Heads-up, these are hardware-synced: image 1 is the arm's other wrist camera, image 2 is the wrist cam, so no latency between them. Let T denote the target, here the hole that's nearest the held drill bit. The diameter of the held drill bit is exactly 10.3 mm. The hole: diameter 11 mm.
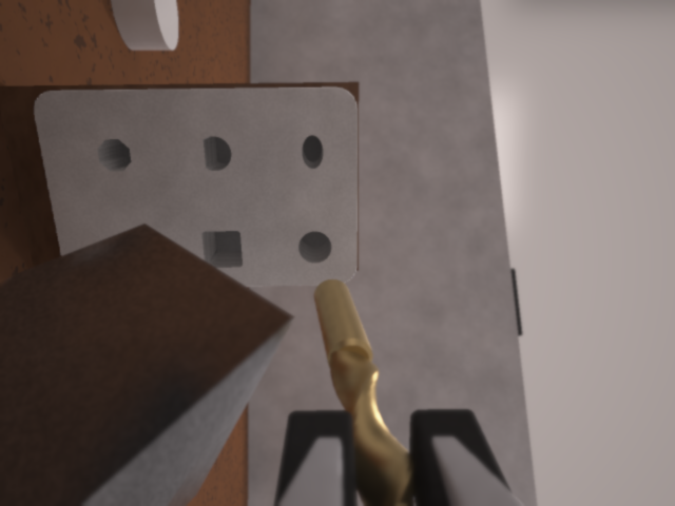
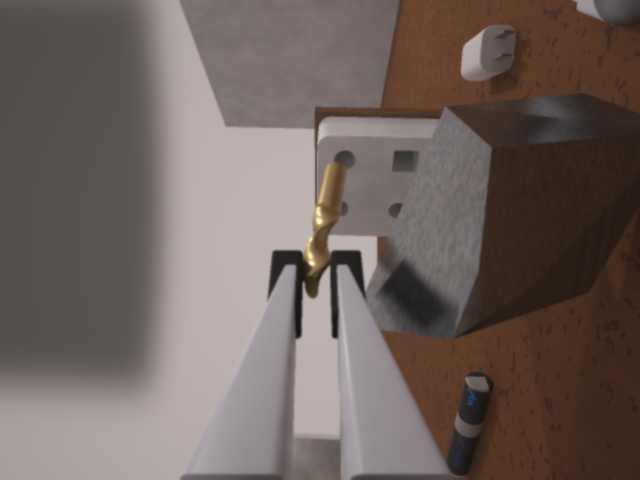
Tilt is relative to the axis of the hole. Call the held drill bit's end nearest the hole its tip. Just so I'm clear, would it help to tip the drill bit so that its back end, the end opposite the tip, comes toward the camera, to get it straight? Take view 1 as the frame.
Yes
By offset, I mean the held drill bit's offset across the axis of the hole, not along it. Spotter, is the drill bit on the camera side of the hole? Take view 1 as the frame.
No
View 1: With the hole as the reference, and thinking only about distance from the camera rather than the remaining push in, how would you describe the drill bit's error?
Further from the camera than the target
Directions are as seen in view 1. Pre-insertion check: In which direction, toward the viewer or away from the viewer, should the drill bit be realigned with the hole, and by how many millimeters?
Toward the viewer, 7.7 mm
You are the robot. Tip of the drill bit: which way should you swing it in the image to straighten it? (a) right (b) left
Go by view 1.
a
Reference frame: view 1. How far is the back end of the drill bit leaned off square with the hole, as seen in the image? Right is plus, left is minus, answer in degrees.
5.0°
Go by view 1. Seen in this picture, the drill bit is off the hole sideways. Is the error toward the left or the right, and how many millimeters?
Toward the right, 4.1 mm
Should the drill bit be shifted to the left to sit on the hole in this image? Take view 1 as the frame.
Yes
